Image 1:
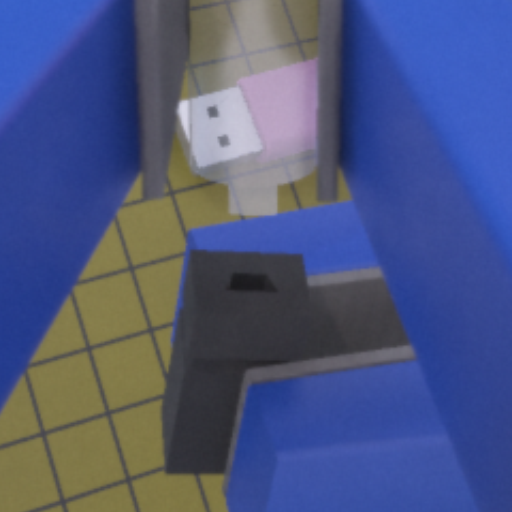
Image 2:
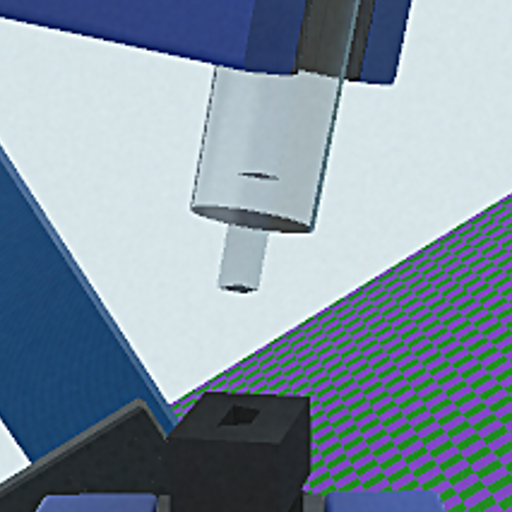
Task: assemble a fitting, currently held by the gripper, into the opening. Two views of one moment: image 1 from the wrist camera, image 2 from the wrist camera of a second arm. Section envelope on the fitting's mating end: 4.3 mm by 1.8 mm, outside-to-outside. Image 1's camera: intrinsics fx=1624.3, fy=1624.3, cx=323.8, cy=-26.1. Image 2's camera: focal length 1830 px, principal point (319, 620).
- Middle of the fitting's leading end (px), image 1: (253, 209)
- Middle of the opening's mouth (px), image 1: (250, 282)
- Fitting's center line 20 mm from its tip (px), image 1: (252, 6)
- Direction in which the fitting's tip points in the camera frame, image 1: [-0.01, 0.92, 0.40]
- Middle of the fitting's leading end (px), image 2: (239, 289)
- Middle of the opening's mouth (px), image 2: (240, 416)
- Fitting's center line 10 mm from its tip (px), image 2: (266, 145)
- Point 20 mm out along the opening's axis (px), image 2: (231, 132)
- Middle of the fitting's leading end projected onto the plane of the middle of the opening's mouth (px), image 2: (243, 411)
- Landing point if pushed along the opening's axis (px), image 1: (238, 282)
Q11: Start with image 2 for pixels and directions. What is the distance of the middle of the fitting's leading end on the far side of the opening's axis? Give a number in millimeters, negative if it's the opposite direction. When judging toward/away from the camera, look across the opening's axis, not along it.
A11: 1.1
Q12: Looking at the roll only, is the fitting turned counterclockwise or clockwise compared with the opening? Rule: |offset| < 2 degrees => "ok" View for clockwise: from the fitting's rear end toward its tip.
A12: Clockwise
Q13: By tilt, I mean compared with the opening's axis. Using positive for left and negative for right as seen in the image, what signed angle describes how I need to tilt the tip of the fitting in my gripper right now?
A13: -12°
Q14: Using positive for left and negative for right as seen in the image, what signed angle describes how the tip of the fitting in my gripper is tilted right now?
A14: 12°
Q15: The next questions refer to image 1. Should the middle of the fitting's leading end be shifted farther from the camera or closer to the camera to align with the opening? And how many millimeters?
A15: Farther, 0.4 mm
